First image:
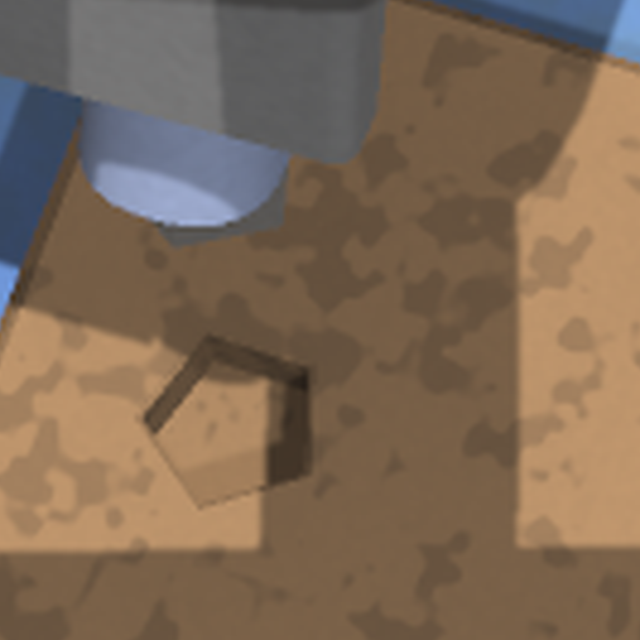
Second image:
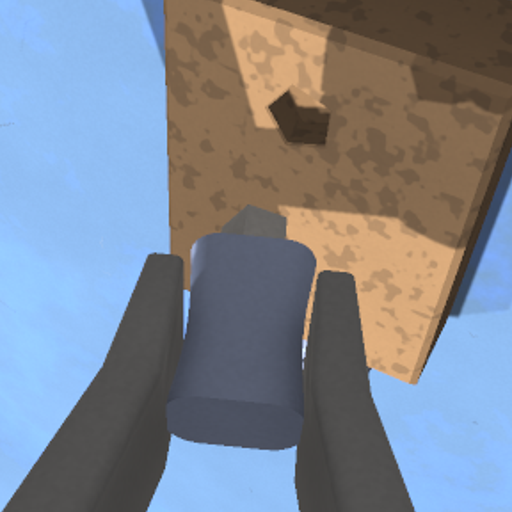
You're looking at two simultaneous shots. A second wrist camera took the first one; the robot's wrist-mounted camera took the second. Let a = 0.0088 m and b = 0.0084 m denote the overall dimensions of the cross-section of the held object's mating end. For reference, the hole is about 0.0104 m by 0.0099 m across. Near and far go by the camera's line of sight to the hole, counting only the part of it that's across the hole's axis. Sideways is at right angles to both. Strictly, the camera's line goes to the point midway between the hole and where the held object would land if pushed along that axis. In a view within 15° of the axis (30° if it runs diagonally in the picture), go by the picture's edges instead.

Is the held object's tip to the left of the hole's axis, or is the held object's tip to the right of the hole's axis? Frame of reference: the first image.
right
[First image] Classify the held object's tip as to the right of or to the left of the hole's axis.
right
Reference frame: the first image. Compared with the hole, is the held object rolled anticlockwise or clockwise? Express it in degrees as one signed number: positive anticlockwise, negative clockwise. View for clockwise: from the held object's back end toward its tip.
0.5
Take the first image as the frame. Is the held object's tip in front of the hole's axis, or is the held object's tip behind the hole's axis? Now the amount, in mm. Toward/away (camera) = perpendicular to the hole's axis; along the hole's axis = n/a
4.9 mm behind
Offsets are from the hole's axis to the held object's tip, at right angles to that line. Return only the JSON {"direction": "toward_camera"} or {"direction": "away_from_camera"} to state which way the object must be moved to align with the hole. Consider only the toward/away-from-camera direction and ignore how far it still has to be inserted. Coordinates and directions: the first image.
{"direction": "toward_camera"}
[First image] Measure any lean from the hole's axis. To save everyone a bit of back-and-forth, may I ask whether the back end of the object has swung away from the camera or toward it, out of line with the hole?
Away
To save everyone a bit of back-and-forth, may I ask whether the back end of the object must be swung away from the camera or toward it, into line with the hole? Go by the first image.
Toward
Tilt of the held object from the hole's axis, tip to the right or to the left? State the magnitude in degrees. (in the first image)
10.8° left
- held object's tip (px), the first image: [205, 181]
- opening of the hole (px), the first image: [232, 417]
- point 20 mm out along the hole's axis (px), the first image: [205, 314]
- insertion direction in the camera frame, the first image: [0.08, 0.18, 0.98]
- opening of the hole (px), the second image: [299, 119]
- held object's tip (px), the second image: [257, 228]
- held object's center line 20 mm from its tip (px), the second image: [243, 348]
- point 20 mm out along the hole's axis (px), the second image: [239, 201]
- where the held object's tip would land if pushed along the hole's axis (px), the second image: [331, 122]
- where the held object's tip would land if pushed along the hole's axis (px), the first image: [238, 333]
